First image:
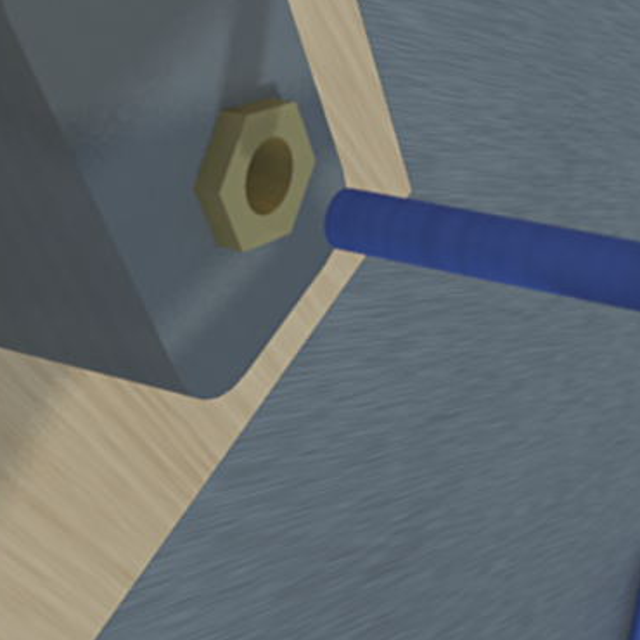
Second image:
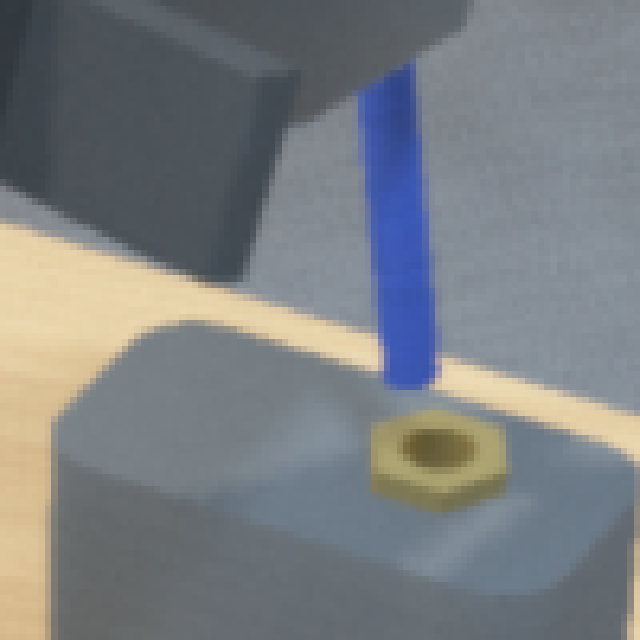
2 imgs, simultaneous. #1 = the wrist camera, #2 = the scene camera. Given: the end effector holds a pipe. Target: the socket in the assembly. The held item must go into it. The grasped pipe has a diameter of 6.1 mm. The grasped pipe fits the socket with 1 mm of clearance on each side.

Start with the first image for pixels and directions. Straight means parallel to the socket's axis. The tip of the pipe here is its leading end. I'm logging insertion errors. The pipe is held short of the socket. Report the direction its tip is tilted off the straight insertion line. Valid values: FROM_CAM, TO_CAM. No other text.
FROM_CAM
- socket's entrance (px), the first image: [269, 176]
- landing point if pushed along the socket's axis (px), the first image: [239, 196]
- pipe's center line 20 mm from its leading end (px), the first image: [522, 253]
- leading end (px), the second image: [411, 374]
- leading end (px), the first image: [344, 218]
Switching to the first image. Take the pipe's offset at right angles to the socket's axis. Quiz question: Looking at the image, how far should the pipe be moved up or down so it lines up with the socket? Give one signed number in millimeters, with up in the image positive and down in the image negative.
+3 mm
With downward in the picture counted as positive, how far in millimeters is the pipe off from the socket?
+3 mm
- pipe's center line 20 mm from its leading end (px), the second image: [397, 215]
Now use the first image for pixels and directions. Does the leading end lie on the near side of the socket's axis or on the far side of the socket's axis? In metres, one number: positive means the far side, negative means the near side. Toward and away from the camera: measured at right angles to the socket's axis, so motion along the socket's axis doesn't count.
-0.004
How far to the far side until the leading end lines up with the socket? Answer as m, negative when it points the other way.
0.004
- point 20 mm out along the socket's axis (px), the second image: [448, 292]
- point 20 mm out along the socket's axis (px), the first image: [445, 212]
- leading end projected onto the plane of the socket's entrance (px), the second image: [406, 466]
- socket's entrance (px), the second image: [438, 449]
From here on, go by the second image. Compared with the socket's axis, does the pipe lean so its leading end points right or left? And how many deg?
7° right
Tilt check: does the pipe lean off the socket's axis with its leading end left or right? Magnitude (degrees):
7° right
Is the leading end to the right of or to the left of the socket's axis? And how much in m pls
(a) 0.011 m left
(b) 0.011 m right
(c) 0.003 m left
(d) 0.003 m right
c
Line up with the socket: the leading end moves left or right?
right
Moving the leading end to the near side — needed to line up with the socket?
no
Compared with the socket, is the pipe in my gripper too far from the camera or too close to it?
It's too close to the camera.
